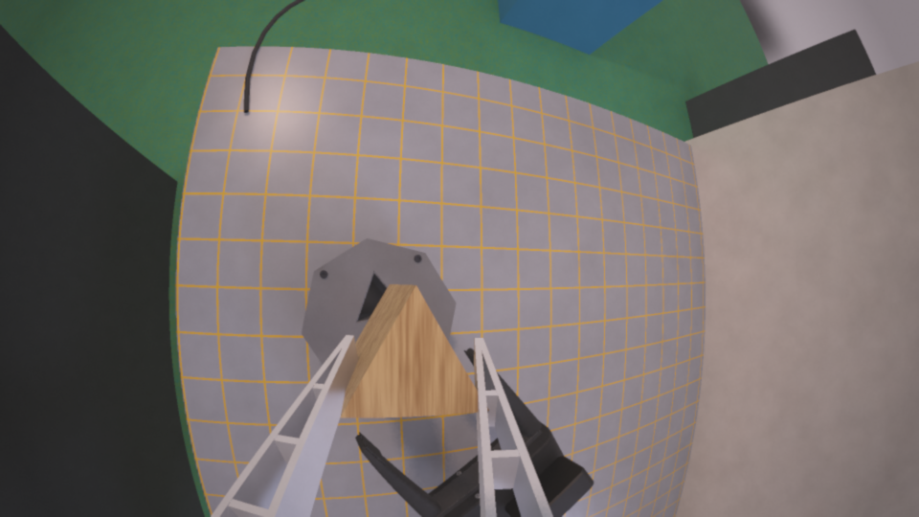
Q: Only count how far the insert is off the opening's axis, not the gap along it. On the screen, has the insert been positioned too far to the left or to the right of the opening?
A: It has been positioned too far to the left.
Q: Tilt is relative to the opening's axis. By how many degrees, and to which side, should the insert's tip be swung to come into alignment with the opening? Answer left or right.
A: 6 degrees, left
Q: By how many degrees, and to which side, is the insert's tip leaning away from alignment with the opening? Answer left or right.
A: 6 degrees, right
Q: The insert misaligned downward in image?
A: Yes
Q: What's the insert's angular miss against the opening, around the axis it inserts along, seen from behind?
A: 11 degrees clockwise
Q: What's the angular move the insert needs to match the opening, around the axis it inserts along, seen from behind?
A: 11 degrees counterclockwise
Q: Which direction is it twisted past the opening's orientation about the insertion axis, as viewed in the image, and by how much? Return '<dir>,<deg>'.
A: clockwise,11
